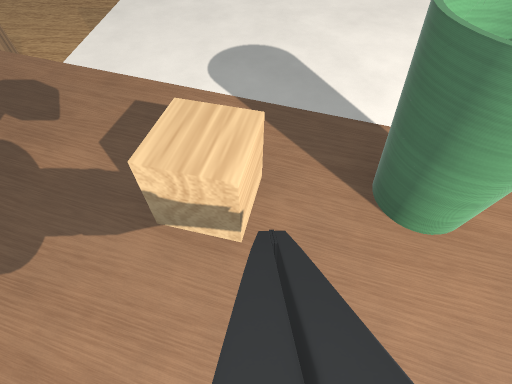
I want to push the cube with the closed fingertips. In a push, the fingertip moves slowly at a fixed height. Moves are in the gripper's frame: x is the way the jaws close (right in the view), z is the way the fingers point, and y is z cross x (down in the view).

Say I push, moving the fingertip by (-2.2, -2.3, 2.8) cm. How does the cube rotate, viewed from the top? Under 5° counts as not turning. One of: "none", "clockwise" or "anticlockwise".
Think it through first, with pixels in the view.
The push goes from (271, 243) to (223, 181).
In the view, it goes mostly up.
The center of mass is at (208, 170). Projected to the push's height, it's at (206, 158).
The push's line passes through the center of mass.
Pushing up, through the center of mass, slides it with almost no turn.
Answer: none

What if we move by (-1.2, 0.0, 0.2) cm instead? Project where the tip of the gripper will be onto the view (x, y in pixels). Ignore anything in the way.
(243, 243)

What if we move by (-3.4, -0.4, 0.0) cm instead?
(193, 236)

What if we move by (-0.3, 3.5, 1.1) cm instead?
(264, 301)

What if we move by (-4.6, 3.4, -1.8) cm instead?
(159, 344)
